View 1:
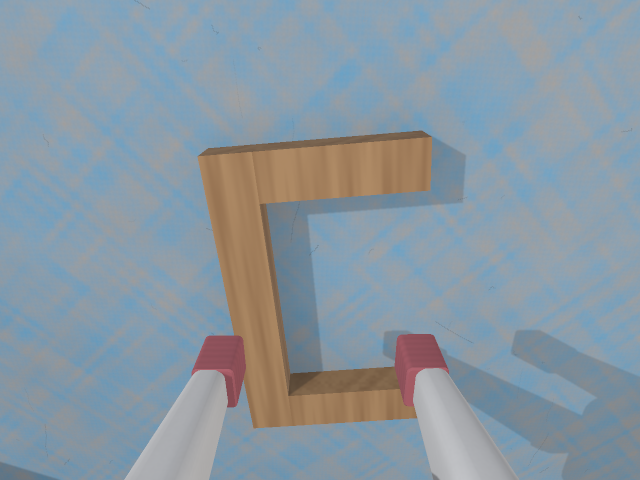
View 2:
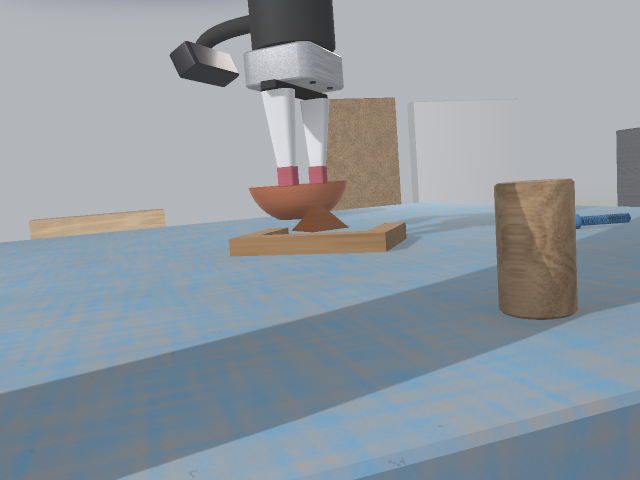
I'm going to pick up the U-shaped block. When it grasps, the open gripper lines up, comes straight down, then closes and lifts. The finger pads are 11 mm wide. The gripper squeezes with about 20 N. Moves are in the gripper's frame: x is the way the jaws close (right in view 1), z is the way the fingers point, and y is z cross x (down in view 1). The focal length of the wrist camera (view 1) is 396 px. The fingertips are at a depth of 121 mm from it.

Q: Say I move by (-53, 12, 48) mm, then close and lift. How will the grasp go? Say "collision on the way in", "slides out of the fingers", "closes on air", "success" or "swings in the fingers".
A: collision on the way in

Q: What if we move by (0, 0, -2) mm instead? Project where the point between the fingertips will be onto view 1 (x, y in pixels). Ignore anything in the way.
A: (320, 357)

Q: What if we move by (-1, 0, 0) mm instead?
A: (317, 352)

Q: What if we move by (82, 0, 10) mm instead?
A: (569, 330)

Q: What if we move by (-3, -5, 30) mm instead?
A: (311, 287)

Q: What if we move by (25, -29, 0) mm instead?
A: (411, 267)

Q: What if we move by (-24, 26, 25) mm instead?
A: (258, 363)
